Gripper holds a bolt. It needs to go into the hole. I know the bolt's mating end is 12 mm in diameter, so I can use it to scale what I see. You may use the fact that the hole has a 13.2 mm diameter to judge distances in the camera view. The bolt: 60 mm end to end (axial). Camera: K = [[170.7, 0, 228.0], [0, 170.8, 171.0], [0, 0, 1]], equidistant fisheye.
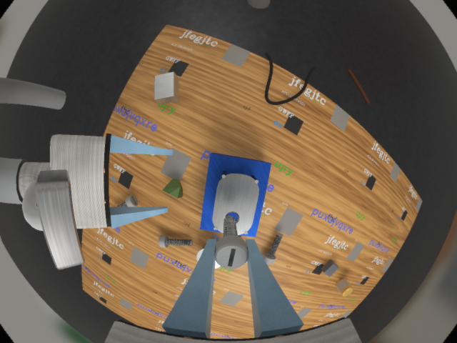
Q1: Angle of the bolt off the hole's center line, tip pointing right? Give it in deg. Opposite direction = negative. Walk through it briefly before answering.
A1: Tip at (229, 220)
50 mm back along its center line: (231, 249)
If it were straight, that would be at (230, 247)
The difference has a component of 0.9 px right
At about 1.39 px/mm, that's 0.9 / 1.39 = 0.6 mm
Its back end leans asin(0.6 / 50) = 1° that way, so its tip points left
So: -1
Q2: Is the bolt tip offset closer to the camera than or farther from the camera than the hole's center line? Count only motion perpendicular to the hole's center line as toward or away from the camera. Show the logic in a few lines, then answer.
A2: Tip at (229, 220), hole at (232, 218)
Gap along the axis ≈ 35.7 mm
Pushed straight in, it lands at (229, 208)
Its miss has a component of 9.5 px closer to the camera
Scale that way ≈ 0.77 px/mm
Offset = 9.5 / 0.77 = 12.3 mm
So: Closer
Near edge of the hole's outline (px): (232, 213)
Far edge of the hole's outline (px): (232, 223)
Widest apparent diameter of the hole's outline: 11 px
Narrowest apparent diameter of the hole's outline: 10 px
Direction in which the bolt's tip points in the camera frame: [-0.01, -0.15, 0.99]
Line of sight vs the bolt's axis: 25 degrees
